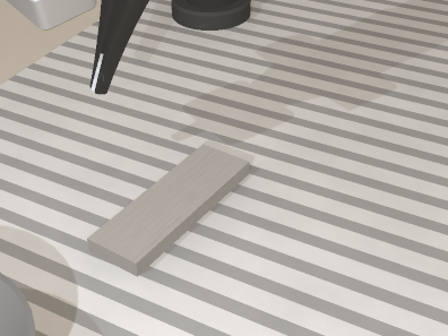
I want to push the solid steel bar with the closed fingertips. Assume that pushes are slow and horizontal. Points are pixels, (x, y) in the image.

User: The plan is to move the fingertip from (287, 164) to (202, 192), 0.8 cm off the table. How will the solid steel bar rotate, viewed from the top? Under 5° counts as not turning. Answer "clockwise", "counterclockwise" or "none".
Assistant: counterclockwise
